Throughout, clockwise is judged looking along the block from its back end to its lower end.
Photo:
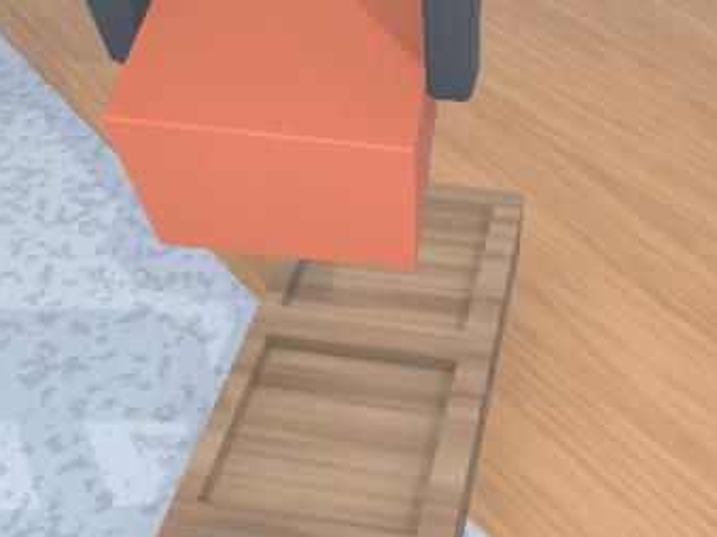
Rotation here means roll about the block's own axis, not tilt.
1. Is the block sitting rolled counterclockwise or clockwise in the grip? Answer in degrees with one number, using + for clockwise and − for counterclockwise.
-6
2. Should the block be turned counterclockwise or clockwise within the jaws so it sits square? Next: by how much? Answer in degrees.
Clockwise, 6°
